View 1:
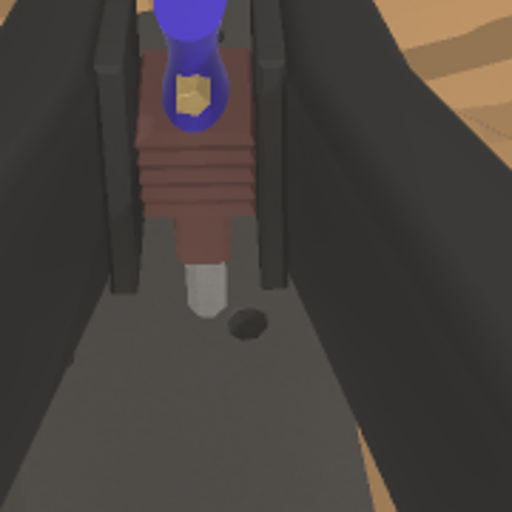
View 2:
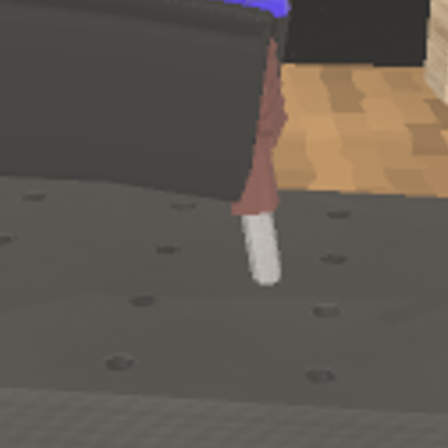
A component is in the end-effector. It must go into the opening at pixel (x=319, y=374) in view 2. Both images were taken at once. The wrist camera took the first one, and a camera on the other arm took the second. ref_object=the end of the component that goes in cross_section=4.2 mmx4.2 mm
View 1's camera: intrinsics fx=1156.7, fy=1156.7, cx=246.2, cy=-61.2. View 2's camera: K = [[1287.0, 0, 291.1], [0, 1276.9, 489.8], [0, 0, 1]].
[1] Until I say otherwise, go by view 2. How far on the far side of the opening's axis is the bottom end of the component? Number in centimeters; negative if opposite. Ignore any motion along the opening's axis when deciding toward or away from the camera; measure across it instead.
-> 0.39

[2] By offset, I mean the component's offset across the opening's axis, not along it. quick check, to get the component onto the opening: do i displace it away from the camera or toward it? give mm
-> toward the camera, 3.9 mm

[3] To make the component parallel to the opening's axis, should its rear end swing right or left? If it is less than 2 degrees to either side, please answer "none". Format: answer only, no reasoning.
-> right

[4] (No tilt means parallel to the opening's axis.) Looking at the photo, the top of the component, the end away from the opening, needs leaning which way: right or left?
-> right

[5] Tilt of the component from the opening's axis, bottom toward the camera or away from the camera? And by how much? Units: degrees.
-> away, 6 degrees
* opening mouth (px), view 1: x=247, y=322
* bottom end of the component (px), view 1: x=207, y=302
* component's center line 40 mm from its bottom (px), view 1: x=192, y=48
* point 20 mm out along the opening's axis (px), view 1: x=223, y=203
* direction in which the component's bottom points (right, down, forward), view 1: [0.01, 0.77, 0.64]
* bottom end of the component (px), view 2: x=268, y=278
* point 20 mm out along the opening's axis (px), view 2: x=326, y=253
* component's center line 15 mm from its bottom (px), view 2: x=251, y=187
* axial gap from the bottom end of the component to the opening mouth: 1.40 cm
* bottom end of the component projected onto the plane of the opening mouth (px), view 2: x=265, y=361
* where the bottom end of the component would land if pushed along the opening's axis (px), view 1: x=226, y=385
